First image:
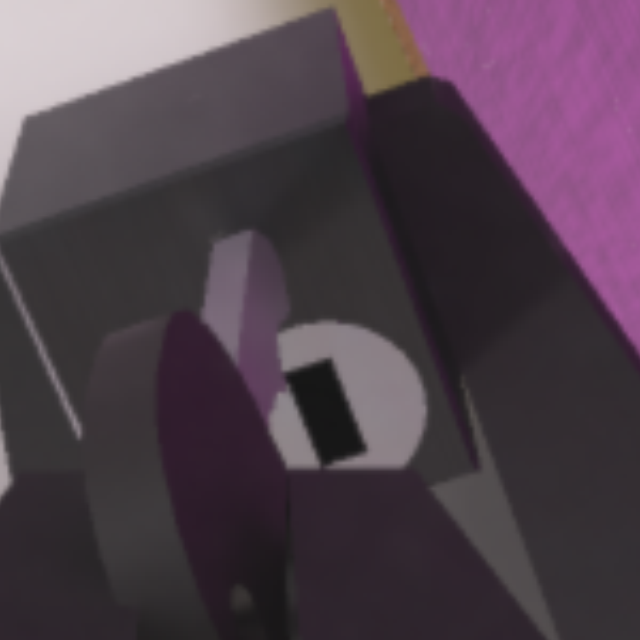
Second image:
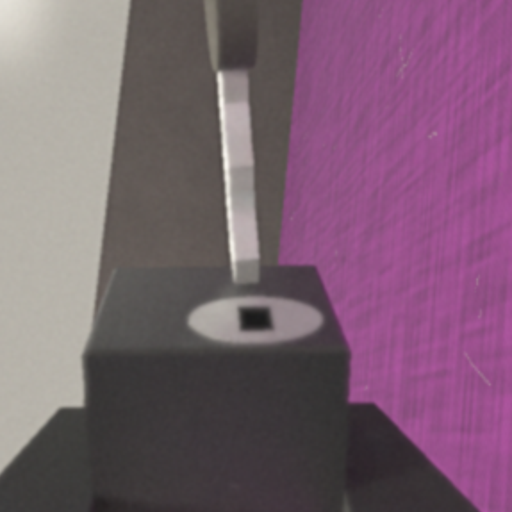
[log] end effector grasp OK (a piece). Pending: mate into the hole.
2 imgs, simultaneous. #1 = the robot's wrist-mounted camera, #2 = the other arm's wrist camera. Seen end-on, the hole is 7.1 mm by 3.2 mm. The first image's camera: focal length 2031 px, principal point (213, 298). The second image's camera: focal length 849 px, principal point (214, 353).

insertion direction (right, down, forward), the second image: [0.02, 0.93, 0.37]
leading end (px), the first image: (256, 259)
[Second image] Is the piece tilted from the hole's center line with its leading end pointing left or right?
right
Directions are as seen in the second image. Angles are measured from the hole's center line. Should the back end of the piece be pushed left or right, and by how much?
Right, 3°
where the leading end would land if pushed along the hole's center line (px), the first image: (256, 258)
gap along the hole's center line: 0.2 mm
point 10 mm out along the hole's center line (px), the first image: (332, 493)
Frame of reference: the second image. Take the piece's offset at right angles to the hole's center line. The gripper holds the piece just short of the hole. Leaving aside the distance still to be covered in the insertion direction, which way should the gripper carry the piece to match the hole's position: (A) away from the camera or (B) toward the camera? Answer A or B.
B
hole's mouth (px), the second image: (255, 318)
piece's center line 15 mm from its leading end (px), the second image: (236, 134)
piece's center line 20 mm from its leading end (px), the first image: (238, 427)
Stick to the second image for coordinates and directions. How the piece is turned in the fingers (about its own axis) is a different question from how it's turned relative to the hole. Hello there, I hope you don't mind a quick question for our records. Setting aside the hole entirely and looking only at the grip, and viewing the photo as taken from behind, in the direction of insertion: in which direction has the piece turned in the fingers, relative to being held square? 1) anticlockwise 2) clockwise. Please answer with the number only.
1
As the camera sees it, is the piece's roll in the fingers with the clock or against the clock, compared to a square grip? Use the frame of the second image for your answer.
against the clock
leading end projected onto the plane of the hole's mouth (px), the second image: (246, 282)
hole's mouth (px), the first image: (326, 412)
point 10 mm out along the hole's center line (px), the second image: (255, 211)
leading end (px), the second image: (246, 280)
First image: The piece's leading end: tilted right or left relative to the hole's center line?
right
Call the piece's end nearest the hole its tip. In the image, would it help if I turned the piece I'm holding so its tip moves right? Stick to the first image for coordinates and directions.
No
